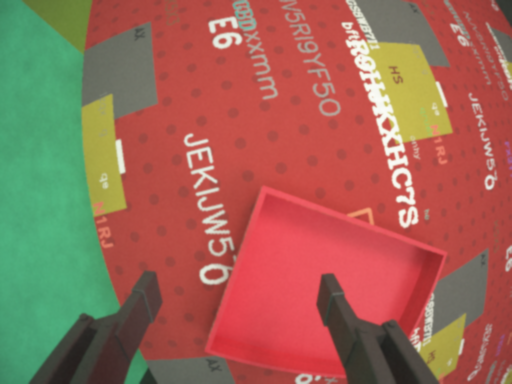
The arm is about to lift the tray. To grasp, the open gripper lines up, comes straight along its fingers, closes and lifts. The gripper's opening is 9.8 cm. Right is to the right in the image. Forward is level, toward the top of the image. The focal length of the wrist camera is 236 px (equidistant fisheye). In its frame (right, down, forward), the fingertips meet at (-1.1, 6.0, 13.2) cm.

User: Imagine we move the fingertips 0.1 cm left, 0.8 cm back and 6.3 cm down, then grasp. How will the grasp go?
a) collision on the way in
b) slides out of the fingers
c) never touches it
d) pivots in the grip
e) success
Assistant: e

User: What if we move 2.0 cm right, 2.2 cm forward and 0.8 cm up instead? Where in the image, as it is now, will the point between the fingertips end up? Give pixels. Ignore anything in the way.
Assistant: (273, 261)

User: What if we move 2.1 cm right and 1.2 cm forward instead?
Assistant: (273, 273)
